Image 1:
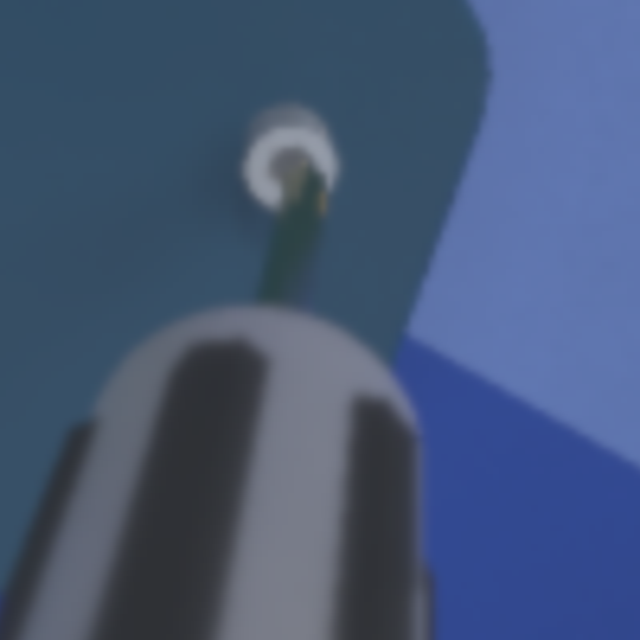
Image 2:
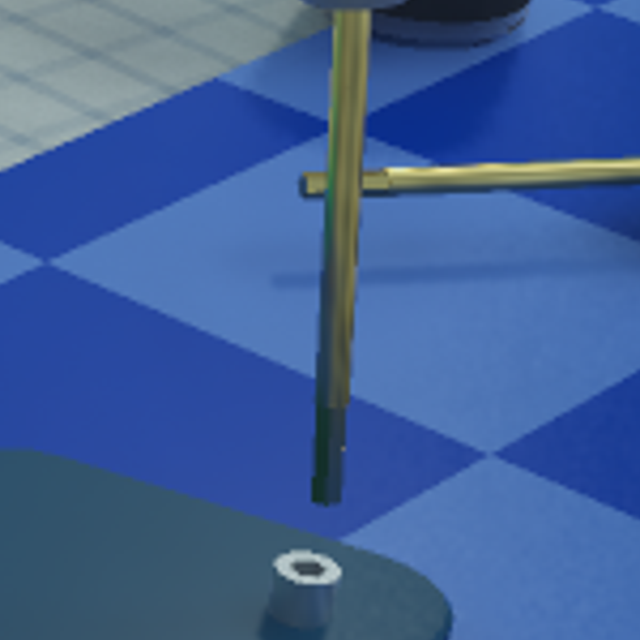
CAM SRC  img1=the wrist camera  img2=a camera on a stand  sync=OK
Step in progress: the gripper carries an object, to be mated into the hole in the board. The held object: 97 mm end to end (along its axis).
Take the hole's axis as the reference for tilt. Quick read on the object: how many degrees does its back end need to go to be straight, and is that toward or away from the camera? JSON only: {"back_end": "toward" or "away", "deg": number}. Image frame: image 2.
{"back_end": "toward", "deg": 4.4}
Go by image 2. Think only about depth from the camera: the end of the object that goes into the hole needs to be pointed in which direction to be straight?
Away from the camera
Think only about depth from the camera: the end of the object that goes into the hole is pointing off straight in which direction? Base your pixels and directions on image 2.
Toward the camera
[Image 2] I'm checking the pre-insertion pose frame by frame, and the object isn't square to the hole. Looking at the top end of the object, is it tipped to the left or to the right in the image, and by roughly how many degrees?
To the left, about 8.0°
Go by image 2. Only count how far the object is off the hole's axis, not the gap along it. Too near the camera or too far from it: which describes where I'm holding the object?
Too far from it.
